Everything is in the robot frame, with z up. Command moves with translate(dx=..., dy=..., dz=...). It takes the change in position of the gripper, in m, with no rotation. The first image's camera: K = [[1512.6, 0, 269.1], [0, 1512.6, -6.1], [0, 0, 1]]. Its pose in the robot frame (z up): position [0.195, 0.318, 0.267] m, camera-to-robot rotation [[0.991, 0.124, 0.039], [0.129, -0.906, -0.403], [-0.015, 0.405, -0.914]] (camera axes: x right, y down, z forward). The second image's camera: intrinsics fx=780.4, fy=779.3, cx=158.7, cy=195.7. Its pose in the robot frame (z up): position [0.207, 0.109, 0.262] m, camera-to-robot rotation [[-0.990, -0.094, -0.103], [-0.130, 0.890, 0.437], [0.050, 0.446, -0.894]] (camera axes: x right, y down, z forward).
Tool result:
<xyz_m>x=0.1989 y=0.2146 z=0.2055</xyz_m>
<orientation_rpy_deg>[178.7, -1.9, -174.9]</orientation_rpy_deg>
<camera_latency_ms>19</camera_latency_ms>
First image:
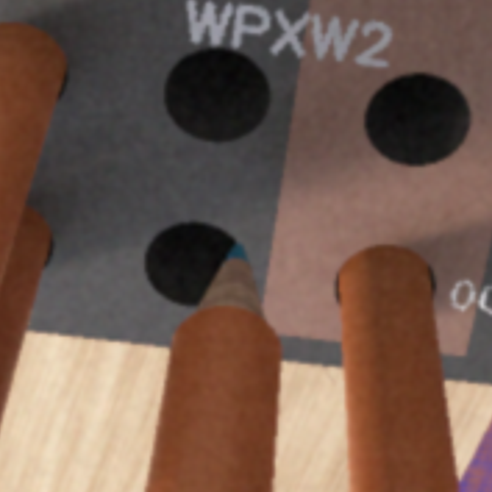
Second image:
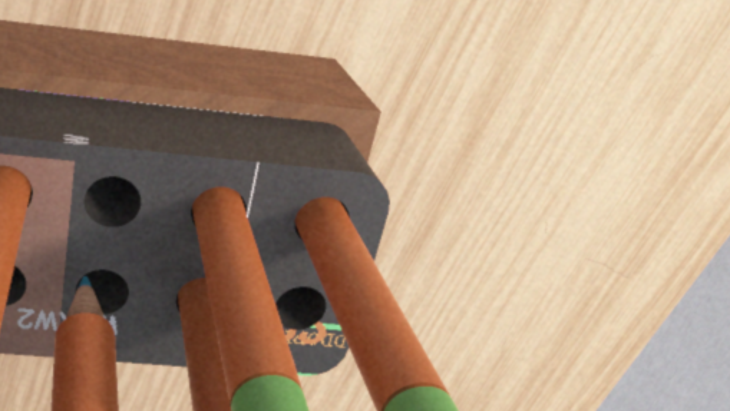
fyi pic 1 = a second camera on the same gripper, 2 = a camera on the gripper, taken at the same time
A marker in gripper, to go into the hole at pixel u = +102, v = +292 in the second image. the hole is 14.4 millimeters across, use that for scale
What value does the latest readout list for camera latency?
19 ms

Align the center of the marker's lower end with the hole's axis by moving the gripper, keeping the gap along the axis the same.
translate(dx=-0.0051, dy=0.0134, dz=0.0000)
